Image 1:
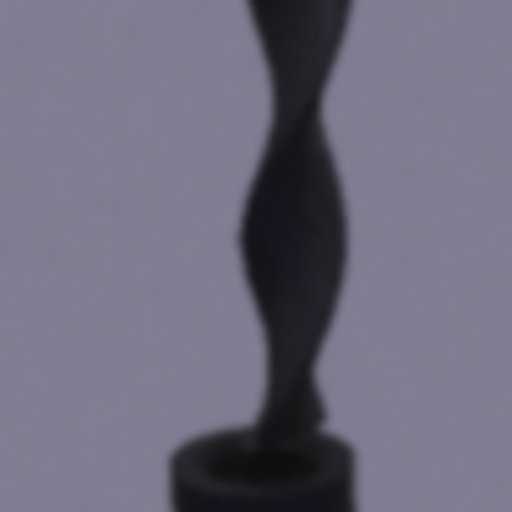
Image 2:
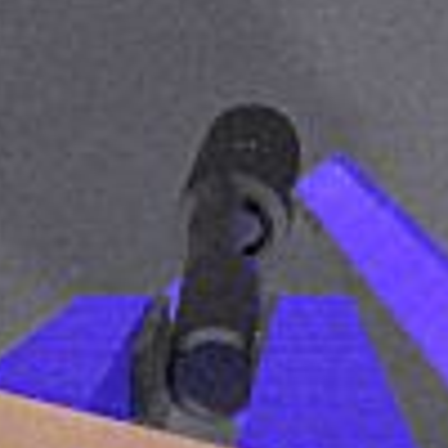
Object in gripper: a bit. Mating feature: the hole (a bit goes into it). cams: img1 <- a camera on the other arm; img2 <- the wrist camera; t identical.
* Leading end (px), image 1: (289,427)
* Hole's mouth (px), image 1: (262,458)
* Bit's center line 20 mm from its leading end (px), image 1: (294,200)
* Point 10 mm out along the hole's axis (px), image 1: (258,345)
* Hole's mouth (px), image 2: (230,231)
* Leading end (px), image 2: (228,209)
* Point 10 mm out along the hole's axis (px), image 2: (225,250)
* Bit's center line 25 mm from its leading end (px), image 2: (224,255)
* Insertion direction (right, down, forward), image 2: [-0.01, -0.14, 0.99]
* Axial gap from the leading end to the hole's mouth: 1.8 mm
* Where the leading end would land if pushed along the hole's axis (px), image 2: (229,206)
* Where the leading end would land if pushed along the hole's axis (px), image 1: (290,446)
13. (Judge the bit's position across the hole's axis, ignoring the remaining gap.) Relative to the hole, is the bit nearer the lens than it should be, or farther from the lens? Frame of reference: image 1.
Farther
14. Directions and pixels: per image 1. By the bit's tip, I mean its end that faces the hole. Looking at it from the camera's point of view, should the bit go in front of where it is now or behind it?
front
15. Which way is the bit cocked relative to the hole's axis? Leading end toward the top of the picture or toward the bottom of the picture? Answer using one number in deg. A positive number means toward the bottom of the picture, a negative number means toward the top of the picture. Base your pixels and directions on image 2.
1
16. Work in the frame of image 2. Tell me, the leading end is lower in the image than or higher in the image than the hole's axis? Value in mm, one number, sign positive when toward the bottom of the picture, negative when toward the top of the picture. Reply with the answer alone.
-3.4
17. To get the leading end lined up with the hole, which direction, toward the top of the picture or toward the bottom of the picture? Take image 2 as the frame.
Down
